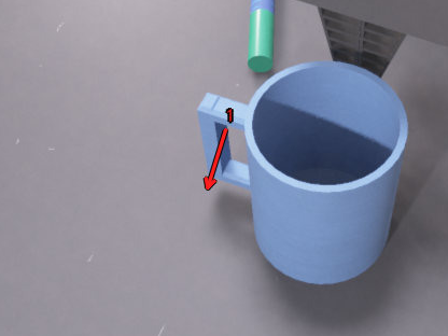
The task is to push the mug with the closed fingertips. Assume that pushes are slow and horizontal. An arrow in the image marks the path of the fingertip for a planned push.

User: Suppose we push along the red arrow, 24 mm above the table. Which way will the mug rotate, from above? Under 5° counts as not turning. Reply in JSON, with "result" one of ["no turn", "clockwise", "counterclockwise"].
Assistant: {"result": "counterclockwise"}
